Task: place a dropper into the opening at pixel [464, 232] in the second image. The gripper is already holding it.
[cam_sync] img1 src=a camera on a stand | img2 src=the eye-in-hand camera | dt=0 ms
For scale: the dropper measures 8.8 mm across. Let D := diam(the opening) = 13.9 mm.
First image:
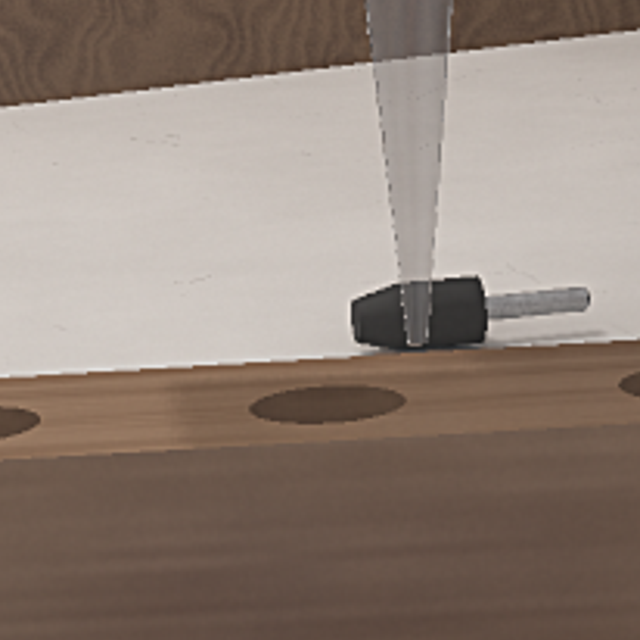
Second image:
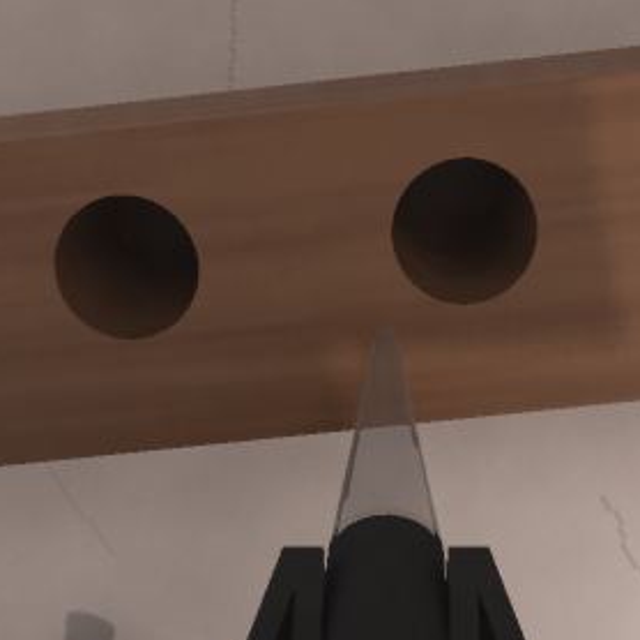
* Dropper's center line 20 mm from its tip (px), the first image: (411, 121)
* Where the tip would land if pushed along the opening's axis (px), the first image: (419, 377)
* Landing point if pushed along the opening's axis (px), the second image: (385, 326)
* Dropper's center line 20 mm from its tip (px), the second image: (385, 445)
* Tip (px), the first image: (417, 343)
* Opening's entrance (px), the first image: (327, 404)
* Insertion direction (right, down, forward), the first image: [0.07, 0.96, 0.28]
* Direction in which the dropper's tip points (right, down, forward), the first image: [0.03, 1.00, 0.03]
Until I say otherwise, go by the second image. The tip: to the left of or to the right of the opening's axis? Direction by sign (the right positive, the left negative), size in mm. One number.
-8
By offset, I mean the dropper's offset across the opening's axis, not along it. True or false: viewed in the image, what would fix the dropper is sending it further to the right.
True
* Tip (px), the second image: (385, 333)
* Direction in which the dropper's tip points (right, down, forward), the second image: [0.00, -0.56, 0.83]
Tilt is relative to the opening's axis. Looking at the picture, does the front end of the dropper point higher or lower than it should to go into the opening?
higher
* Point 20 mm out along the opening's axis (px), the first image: (315, 178)
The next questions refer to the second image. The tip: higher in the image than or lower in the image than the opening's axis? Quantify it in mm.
9 mm lower
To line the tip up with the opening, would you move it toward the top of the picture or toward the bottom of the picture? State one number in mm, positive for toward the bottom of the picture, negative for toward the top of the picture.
-9
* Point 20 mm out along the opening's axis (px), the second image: (476, 270)
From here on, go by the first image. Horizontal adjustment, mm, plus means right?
-8 mm
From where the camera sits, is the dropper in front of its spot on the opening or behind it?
behind
